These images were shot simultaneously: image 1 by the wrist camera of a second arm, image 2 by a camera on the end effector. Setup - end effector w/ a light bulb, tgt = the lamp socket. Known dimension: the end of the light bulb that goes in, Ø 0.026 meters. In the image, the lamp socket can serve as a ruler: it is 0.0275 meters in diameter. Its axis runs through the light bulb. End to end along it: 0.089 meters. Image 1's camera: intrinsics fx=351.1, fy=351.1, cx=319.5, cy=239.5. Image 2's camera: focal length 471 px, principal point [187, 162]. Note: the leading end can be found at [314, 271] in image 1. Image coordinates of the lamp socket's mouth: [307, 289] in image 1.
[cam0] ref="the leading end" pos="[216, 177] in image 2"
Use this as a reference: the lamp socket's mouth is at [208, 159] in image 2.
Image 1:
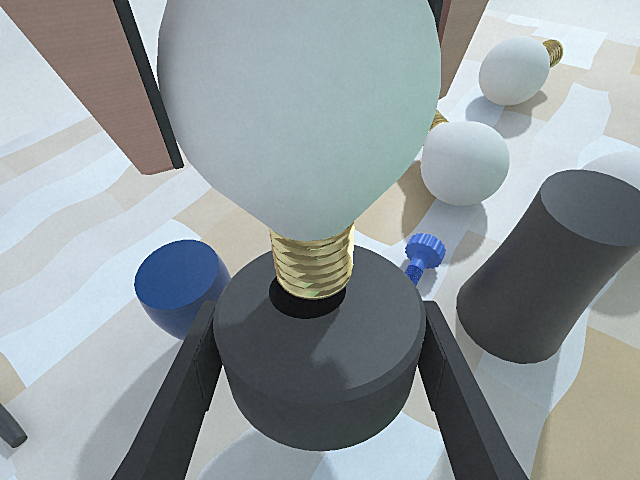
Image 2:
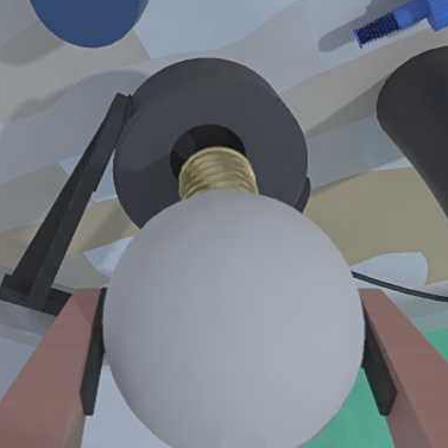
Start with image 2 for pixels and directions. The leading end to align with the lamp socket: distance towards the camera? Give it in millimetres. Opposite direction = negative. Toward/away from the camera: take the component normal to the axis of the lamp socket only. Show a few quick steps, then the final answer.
Image 2: leading end at [216, 177], lamp socket at [208, 159]
Image 1: leading end at [314, 271], lamp socket at [307, 289]
Let g be the gap along the axis, d the offset away from image 2's camera, and s the offset to the right in image 2
s ≈ 1.5 mm
In image 2 it looks 6.6 mm out along the axis: 0.44 g + 0.9 d - 0.01 s = 6.6
In image 1 it looks 5.8 mm out along the axis: 0.71 g - 0.57 d + 0.41 s = 5.8
Solving: g = 9.5 mm, d = 2.7 mm
So: 2.7
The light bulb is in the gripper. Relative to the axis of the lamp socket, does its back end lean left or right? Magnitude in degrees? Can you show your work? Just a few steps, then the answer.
Leading end at [216, 177]
50 mm back along its center line: [227, 285]
If it were straight, that would be at [240, 271]
The difference has a component of 16.2 px left
At about 4.0 px/mm, that's 16.2 / 4.0 = 4.0 mm
Its back end leans asin(4.0 / 50) = 5° that way, so its leading end points right
So: 5° left
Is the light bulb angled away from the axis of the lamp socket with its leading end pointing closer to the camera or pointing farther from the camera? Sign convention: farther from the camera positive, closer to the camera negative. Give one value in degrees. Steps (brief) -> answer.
Leading end at [216, 177]
50 mm back along its center line: [227, 285]
If it were straight, that would be at [240, 271]
The difference has a component of 10.9 px farther from the camera
At about 3.13 px/mm, that's 10.9 / 3.13 = 3.5 mm
Its back end leans asin(3.5 / 50) = 4° that way, so its leading end points closer to the camera
So: -4
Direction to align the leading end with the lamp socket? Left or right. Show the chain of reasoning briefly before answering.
Leading end at [216, 177], lamp socket at [208, 159]
Gap along the axis ≈ 9.5 mm
Pushed straight in, it lands at [213, 165]
Its miss has a component of 4.0 px right
Scale that way ≈ 2.78 px/mm
Offset = 4.0 / 2.78 = 1.4 mm
So: left
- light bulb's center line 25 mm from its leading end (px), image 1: [310, 212]
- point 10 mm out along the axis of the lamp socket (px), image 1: [306, 267]
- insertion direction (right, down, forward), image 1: [0.02, 0.80, 0.60]
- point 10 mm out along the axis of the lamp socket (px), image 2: [211, 172]
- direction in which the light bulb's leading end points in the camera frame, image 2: [0.00, -0.52, 0.86]
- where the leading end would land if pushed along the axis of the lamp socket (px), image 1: [315, 291]
